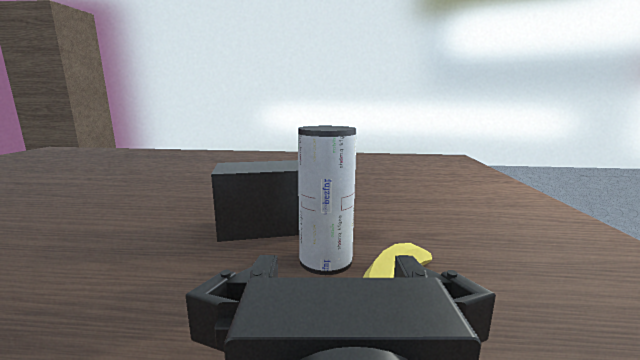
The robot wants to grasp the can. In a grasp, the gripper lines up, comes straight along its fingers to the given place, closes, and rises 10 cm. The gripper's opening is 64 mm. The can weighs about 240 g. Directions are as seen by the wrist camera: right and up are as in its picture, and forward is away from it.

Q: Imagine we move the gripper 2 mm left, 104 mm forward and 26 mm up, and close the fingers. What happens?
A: A finger catches its edge, and pushes it aside.
